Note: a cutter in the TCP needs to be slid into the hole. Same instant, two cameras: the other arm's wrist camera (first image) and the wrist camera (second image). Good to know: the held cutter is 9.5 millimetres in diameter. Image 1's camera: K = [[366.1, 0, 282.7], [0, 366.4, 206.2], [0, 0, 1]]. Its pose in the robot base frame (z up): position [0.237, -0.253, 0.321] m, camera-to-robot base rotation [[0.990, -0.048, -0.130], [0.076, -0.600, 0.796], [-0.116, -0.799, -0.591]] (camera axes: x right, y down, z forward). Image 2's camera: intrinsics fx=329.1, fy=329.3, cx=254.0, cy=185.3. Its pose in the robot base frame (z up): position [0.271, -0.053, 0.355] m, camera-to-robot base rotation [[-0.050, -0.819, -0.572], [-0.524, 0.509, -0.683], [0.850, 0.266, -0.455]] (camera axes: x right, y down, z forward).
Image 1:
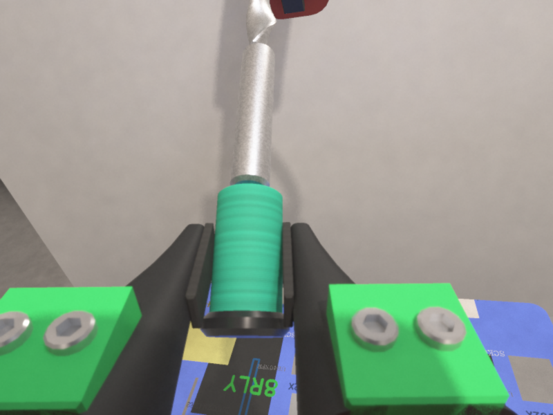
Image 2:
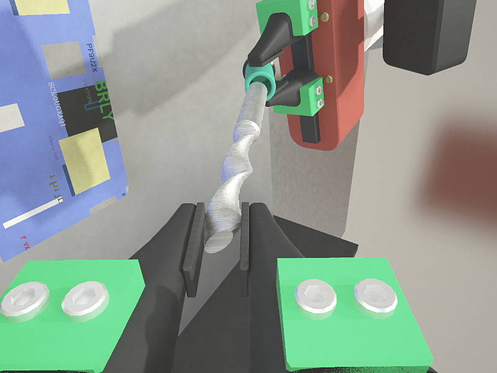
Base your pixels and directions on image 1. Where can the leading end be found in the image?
(249, 188)

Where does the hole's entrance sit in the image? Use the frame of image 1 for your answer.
(250, 196)

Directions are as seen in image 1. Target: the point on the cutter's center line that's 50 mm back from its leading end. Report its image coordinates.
(259, 42)

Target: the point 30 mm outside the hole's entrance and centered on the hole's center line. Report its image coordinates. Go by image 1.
(254, 89)

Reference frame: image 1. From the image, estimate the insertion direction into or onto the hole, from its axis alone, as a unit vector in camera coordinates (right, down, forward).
[0.00, 0.93, -0.36]

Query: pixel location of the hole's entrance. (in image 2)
(260, 87)

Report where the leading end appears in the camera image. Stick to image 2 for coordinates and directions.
(257, 91)

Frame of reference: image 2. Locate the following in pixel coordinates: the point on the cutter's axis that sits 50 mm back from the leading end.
(244, 139)

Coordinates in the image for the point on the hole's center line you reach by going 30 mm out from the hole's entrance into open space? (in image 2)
(262, 112)

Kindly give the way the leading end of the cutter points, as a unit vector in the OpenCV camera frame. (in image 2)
[0.09, -0.57, 0.81]

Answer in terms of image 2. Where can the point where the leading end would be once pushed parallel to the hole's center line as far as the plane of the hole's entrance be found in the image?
(257, 89)

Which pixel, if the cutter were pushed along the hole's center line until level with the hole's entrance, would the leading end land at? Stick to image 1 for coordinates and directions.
(249, 198)

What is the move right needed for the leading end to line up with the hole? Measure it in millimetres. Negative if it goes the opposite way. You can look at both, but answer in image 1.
+0.3

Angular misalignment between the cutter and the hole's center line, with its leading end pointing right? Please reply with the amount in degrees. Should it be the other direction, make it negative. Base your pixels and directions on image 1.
-2

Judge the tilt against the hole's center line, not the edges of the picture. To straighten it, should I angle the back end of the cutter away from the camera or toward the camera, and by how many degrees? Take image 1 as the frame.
Toward the camera, 6 degrees

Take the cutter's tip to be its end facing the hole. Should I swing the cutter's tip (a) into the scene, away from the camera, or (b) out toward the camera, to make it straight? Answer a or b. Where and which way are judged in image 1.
a

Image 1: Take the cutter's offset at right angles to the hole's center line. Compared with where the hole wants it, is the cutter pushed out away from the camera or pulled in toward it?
Pushed out

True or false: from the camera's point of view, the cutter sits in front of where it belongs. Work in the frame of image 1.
False
